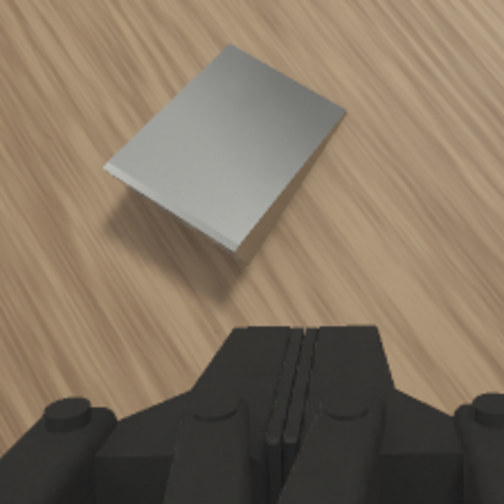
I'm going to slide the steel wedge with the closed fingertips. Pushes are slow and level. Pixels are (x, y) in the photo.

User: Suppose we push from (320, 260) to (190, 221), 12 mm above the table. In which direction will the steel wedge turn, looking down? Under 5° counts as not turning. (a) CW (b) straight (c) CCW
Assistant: a
